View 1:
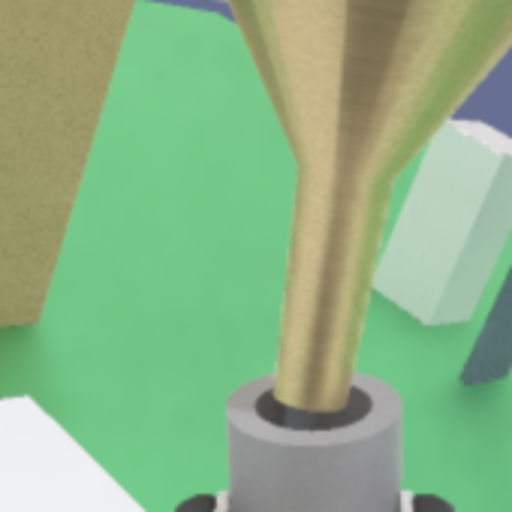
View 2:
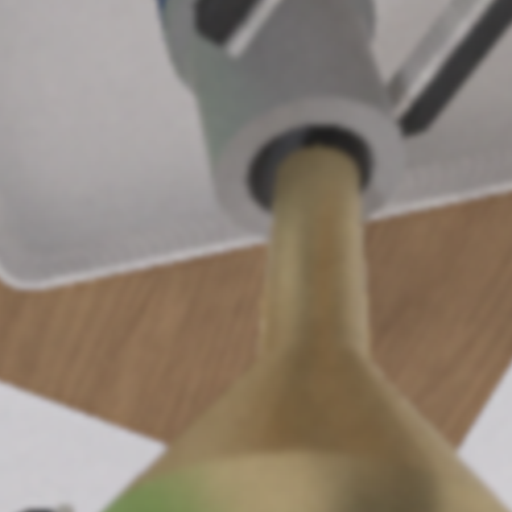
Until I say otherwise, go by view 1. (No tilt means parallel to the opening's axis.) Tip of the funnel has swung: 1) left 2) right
1
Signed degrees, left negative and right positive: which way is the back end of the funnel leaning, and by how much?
+10°
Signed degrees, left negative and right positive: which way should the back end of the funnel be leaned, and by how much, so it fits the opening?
-10°
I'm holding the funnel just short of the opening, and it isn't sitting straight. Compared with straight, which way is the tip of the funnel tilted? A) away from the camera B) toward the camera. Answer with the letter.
B
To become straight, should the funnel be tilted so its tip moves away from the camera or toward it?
It should be tilted so its tip moves away from the camera.
